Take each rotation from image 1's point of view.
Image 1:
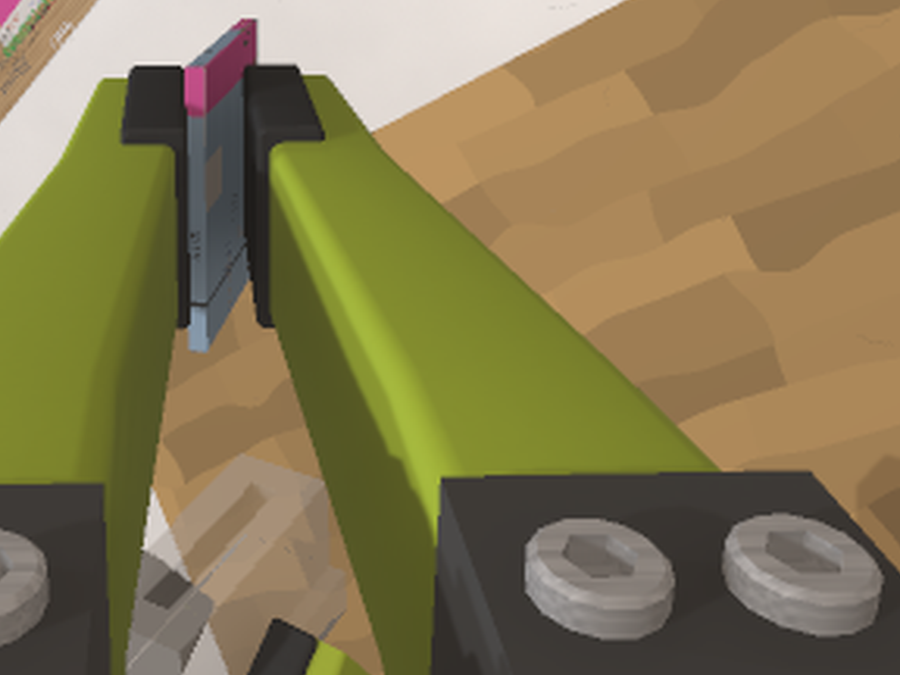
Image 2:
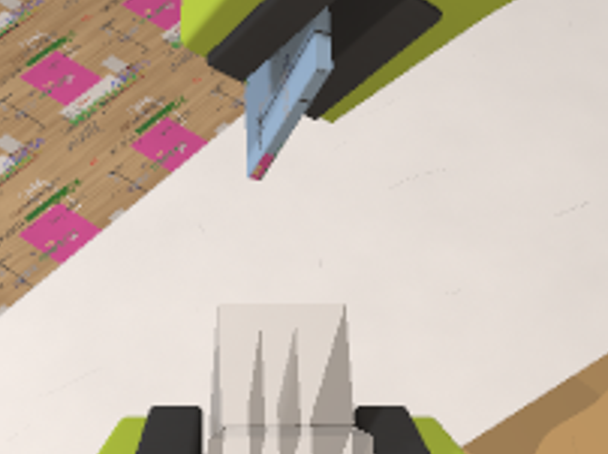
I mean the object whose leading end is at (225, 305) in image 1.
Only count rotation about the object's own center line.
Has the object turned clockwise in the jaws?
Yes

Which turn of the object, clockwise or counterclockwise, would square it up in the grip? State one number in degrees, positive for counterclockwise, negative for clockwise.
+17
